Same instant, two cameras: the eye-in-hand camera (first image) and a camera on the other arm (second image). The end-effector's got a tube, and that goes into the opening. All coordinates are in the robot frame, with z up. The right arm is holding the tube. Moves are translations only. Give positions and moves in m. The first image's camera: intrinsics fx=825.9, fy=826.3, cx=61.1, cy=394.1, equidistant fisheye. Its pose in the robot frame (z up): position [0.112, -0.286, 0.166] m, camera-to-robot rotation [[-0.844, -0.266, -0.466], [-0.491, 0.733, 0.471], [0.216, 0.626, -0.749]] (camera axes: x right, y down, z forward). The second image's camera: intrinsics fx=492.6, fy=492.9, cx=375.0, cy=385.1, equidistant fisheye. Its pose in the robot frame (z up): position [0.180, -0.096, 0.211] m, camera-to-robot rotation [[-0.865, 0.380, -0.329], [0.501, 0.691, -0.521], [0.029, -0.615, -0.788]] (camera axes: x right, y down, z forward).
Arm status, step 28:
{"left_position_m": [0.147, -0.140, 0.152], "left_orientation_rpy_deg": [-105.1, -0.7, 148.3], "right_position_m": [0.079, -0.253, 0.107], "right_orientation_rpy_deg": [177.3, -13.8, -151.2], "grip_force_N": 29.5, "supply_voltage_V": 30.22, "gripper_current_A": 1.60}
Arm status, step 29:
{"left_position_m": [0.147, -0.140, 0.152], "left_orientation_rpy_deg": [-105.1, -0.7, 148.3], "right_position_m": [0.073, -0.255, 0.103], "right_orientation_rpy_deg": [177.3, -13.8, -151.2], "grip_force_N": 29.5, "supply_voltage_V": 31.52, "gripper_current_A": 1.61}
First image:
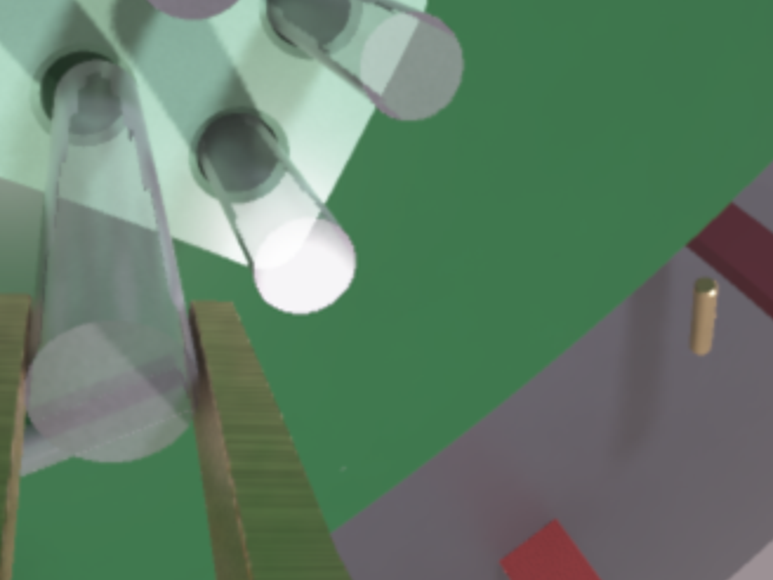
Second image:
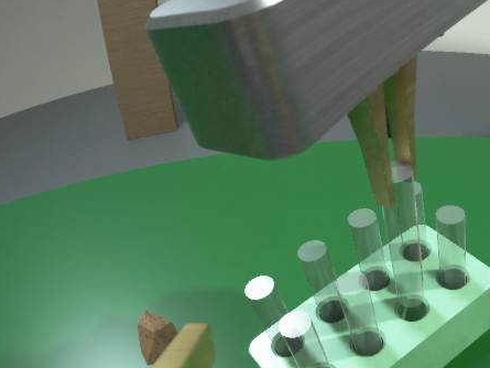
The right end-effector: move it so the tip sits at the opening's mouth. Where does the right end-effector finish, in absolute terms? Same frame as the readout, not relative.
[0.073, -0.253, 0.096]
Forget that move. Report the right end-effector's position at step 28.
[0.079, -0.253, 0.107]
